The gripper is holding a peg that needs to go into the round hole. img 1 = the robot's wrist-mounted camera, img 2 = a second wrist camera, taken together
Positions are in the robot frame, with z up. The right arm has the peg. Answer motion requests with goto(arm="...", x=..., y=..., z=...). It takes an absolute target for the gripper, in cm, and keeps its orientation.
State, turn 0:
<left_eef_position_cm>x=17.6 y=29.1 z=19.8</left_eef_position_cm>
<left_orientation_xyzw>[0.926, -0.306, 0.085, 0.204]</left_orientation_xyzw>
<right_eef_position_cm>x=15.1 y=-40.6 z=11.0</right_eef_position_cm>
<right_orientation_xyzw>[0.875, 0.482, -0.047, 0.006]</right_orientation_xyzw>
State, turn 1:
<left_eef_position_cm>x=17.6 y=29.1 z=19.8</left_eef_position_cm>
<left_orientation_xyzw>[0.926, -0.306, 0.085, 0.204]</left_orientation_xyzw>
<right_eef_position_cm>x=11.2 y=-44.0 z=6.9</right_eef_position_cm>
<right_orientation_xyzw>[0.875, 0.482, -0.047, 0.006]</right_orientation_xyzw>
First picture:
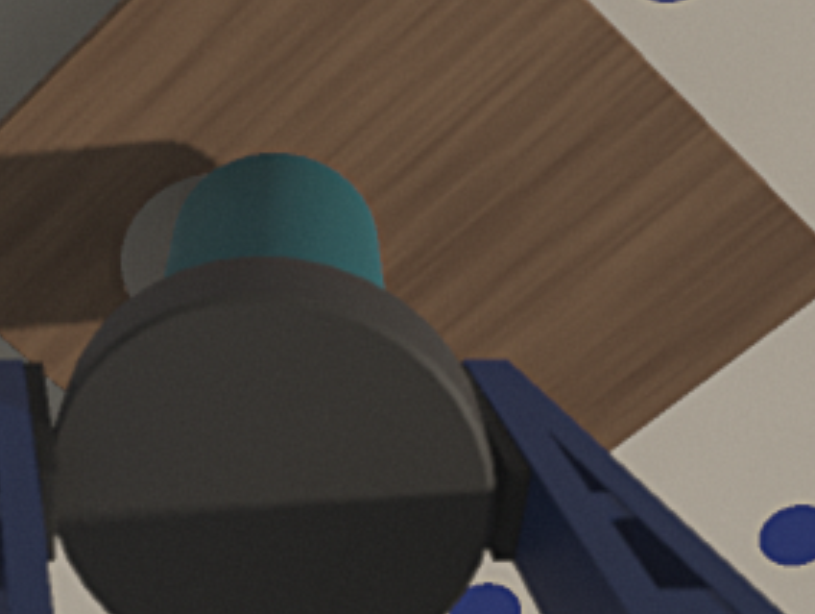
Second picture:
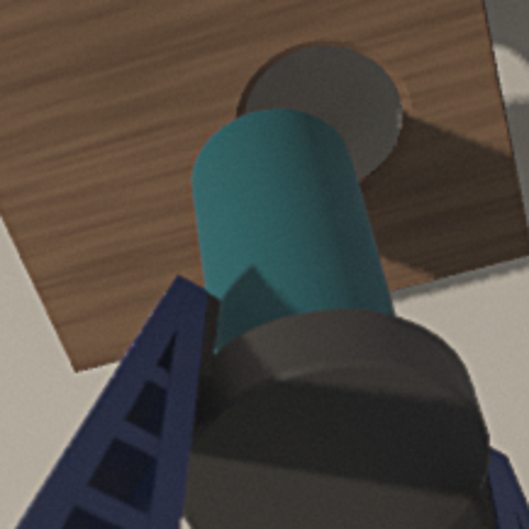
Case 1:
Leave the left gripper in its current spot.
goto(arm="left", x=17.6, y=29.1, z=19.8)
